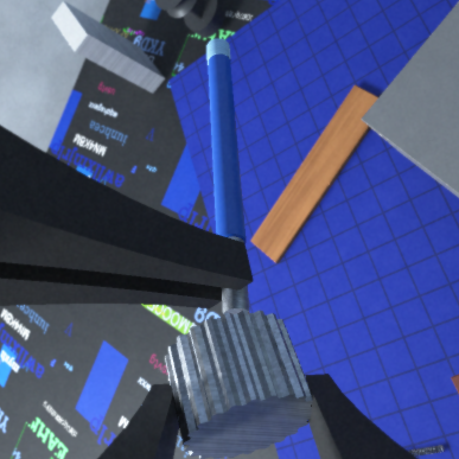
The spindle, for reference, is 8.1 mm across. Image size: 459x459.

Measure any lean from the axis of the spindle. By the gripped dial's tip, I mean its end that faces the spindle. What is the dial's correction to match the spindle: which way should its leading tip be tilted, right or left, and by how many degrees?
Right, 12 degrees
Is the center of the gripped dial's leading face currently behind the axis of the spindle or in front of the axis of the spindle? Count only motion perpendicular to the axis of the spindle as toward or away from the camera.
In front
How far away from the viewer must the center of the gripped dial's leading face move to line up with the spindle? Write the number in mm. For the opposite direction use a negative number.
2.7
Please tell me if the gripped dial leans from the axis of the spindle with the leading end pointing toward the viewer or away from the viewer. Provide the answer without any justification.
Away
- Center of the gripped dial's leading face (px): (226, 346)
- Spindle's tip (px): (236, 314)
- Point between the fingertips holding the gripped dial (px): (241, 400)
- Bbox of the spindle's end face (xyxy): [222, 308, 249, 320]
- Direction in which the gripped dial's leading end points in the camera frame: [-0.25, -0.70, 0.67]
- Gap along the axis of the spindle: 10.9 mm
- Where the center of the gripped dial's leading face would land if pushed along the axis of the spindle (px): (224, 311)
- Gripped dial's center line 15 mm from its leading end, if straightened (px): (229, 399)
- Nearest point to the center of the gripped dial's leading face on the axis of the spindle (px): (238, 349)
